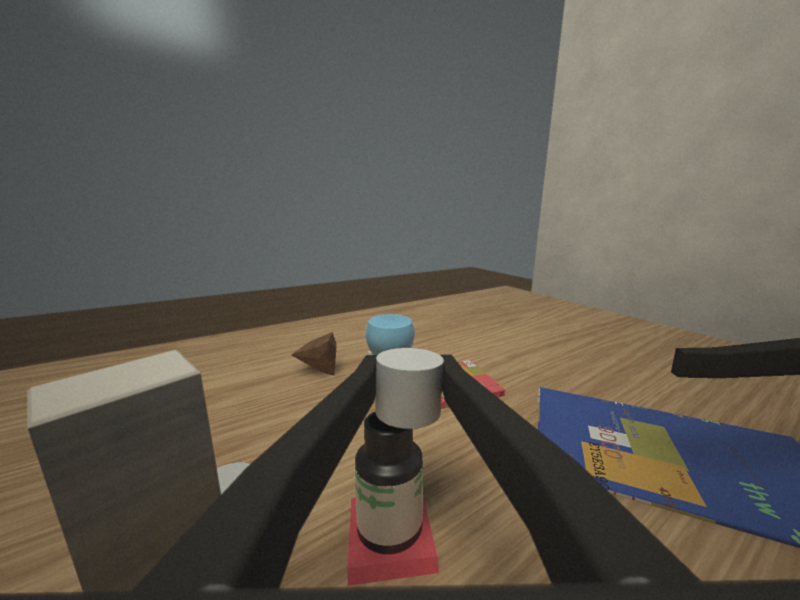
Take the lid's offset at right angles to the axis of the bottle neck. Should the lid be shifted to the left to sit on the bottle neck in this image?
Yes

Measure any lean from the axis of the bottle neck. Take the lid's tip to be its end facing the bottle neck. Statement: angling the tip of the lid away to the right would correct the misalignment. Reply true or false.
true

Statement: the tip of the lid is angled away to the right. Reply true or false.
false

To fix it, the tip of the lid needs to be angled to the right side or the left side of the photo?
It needs to be angled to the right side.
